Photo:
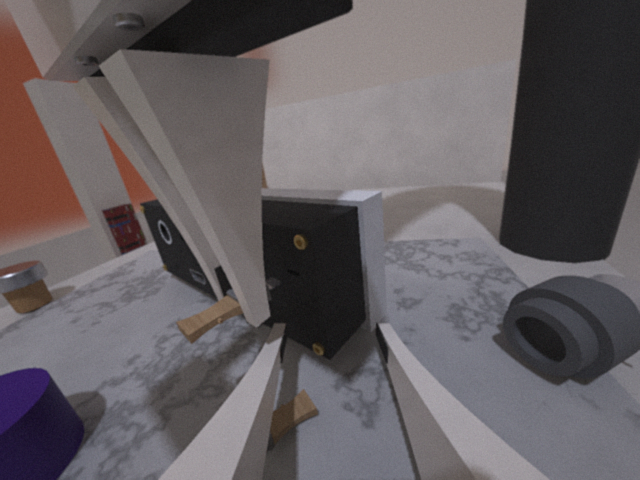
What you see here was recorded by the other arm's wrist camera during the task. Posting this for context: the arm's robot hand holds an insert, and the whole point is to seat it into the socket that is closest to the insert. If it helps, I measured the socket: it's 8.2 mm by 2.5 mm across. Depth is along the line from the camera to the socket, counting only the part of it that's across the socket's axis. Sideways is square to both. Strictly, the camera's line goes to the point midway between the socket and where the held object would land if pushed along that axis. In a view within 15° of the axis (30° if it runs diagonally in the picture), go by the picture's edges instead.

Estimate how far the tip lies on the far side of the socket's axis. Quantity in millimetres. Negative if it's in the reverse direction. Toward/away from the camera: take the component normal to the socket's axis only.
1.9
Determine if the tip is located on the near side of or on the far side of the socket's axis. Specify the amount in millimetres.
far side, 1.9 mm
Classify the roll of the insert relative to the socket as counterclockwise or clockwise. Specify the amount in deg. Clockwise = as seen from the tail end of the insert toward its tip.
clockwise, 0.7°
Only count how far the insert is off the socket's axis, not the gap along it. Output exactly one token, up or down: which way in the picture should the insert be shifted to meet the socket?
down
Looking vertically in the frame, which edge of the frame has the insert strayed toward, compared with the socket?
The top edge
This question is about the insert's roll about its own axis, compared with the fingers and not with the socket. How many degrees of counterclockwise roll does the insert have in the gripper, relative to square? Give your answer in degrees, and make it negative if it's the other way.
2.9
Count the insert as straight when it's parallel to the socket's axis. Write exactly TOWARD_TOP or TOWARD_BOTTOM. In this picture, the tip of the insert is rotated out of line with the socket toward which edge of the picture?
TOWARD_BOTTOM
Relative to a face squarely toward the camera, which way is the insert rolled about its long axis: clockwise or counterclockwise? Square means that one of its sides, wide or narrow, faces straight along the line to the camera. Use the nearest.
clockwise
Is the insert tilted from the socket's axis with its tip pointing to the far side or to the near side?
near side
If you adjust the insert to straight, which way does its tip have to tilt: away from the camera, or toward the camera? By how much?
Away from the camera, 3.2 degrees
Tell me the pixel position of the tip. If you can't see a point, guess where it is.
x=276, y=280
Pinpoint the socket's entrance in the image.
x=293, y=272
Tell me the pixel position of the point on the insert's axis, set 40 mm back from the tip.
x=186, y=331
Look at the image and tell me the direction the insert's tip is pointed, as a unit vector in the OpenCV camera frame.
[0.68, -0.35, 0.64]
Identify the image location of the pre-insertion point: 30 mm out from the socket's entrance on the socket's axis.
x=238, y=307
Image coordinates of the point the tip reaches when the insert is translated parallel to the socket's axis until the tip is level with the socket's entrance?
x=289, y=271
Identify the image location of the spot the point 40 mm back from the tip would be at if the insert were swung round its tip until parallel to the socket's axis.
x=189, y=334
